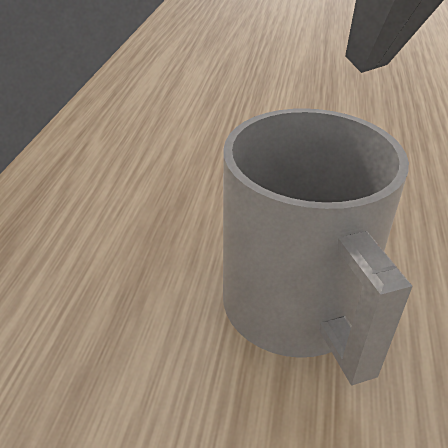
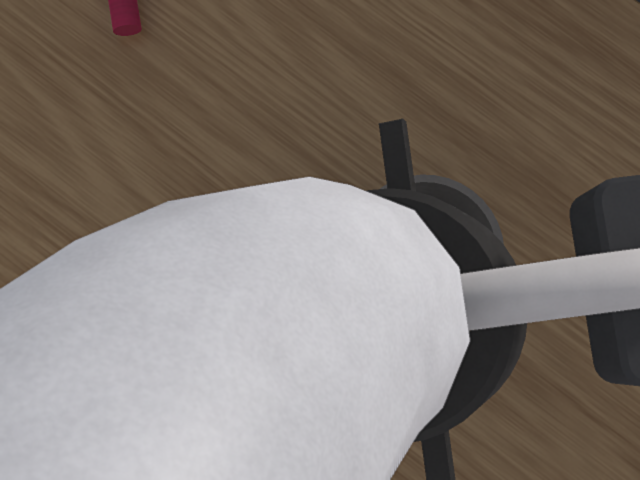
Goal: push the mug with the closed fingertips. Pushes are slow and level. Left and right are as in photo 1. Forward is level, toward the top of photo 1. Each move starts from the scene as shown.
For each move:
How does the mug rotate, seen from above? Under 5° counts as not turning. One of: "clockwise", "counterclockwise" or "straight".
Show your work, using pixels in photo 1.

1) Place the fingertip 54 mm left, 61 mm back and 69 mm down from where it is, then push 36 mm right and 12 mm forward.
Center of mass: [306, 252]
Path: [226, 298] to [314, 276]
Looking along the push, its line passes 22 mm right of the center of mass.
Pushing on the right turns it counterclockwise.
Answer: counterclockwise

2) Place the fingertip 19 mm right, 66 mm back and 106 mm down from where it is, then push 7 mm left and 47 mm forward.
Center of mass: [306, 252]
Path: [395, 364] to [357, 283]
Looking along the push, its line passes 30 mm right of the center of mass.
Pushing on the right turns it counterclockwise.
Answer: counterclockwise
